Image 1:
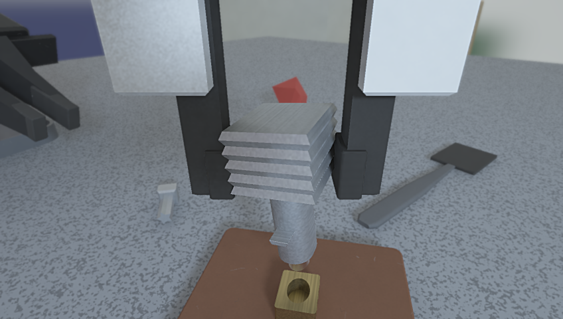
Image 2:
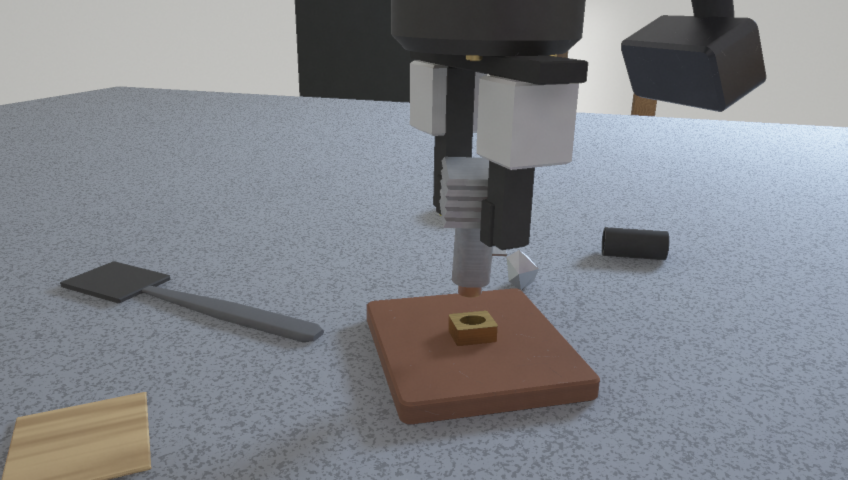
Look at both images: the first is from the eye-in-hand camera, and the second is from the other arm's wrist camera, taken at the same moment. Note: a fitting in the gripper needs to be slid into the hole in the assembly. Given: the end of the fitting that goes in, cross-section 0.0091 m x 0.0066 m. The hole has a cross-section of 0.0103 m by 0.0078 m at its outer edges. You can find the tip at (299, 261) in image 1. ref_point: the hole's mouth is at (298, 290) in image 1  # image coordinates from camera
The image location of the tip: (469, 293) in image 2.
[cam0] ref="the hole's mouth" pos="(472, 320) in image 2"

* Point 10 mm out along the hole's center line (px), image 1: (298, 268)
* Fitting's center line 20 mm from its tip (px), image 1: (293, 211)
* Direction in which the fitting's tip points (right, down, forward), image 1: [0.12, 0.89, 0.44]
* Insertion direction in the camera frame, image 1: [0.00, 0.89, 0.46]
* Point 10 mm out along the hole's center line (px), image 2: (473, 296)
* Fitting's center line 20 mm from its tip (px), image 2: (473, 245)
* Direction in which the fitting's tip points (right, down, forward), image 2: [-0.04, 0.89, 0.45]
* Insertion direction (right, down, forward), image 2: [-0.01, 0.94, 0.34]
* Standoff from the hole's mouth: 11.5 mm
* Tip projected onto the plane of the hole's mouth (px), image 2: (468, 320)
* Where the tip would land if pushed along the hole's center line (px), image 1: (298, 286)
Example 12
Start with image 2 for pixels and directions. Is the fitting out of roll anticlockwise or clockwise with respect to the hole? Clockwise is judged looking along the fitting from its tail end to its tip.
Clockwise
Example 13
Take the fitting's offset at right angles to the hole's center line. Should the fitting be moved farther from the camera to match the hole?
Yes
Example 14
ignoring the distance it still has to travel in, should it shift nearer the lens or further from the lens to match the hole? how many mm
further from the lens, 0.6 mm
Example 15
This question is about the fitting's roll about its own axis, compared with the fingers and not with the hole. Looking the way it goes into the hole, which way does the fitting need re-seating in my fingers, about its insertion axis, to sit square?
Counterclockwise
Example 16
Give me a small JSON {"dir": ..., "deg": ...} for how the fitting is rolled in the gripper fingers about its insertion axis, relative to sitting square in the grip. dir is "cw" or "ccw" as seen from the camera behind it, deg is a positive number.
{"dir": "cw", "deg": 22}
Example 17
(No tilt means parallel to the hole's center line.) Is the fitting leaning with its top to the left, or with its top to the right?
Top to the right
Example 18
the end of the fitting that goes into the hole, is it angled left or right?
left
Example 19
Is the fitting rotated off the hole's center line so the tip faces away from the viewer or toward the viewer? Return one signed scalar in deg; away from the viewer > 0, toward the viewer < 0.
+6
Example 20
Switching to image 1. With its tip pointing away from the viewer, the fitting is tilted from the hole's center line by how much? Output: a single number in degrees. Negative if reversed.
-1
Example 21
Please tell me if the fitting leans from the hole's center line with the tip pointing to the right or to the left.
Right
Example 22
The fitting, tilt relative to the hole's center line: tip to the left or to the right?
Right
